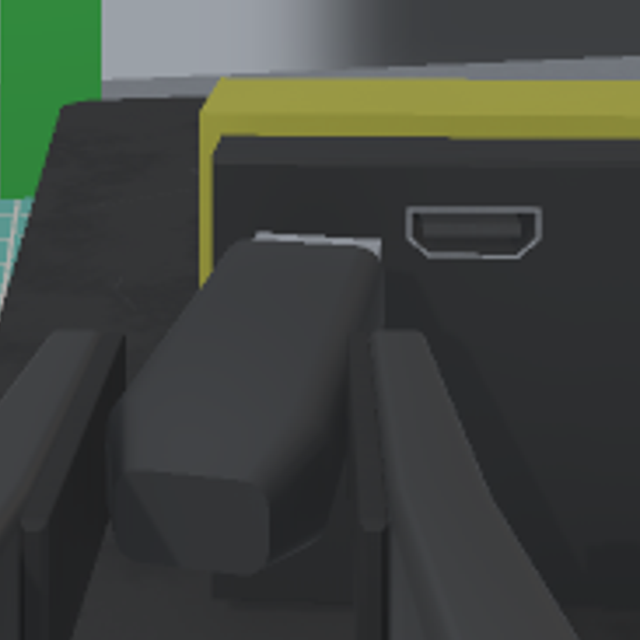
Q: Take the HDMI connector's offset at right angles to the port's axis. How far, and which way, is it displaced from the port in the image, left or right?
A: 18 mm left

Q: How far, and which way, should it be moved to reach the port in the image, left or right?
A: 18 mm right

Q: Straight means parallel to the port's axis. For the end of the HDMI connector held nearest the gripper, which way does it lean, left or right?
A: left

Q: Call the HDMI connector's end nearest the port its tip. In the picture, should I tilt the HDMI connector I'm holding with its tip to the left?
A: Yes
